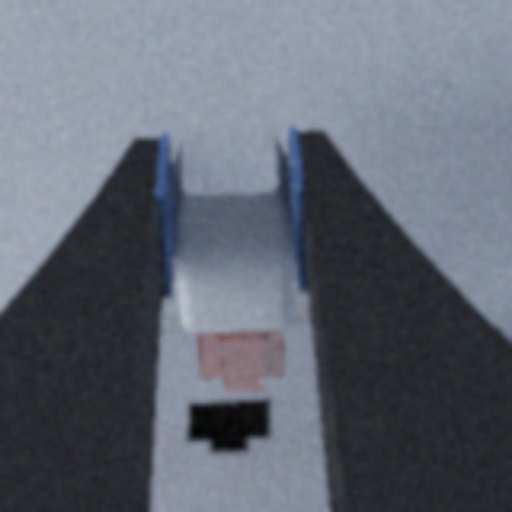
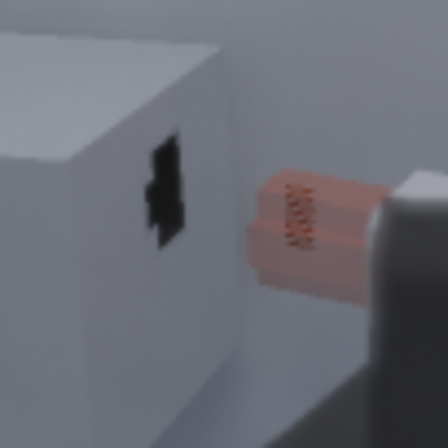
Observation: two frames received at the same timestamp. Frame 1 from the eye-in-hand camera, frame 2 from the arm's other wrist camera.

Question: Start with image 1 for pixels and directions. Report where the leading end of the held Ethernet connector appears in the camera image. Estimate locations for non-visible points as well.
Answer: [242, 360]

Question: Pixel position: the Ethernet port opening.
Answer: [229, 420]

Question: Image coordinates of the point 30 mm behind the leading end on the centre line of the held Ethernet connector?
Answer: [232, 211]

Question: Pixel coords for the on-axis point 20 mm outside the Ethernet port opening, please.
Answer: [212, 321]

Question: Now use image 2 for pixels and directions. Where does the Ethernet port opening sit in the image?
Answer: [168, 190]

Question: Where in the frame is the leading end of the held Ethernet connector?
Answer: [269, 225]

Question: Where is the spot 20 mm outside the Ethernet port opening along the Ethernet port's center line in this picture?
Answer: [334, 204]

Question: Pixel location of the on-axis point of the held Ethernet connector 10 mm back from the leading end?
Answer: [350, 241]

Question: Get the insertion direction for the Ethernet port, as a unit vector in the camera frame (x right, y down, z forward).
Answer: [-0.97, -0.05, 0.24]

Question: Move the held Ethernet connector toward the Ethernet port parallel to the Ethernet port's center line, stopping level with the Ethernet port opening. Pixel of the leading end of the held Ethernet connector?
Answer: [170, 216]

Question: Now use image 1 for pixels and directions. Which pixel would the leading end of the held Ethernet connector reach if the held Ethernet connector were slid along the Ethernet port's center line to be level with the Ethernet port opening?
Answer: [251, 418]

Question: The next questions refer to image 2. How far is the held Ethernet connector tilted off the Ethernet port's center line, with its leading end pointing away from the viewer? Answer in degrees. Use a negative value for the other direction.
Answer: 3

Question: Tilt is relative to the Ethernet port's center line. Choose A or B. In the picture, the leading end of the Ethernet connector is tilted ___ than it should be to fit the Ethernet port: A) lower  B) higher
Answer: B

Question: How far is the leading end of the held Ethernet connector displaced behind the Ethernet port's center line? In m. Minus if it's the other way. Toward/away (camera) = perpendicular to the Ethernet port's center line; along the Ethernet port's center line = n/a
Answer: 0.001

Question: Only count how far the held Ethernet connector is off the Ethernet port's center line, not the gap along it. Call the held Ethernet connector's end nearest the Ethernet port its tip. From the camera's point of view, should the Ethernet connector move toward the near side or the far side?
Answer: Toward the near side.

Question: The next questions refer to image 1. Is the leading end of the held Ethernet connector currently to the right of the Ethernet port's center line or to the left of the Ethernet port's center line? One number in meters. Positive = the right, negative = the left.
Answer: 0.003

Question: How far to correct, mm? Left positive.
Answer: 3 mm
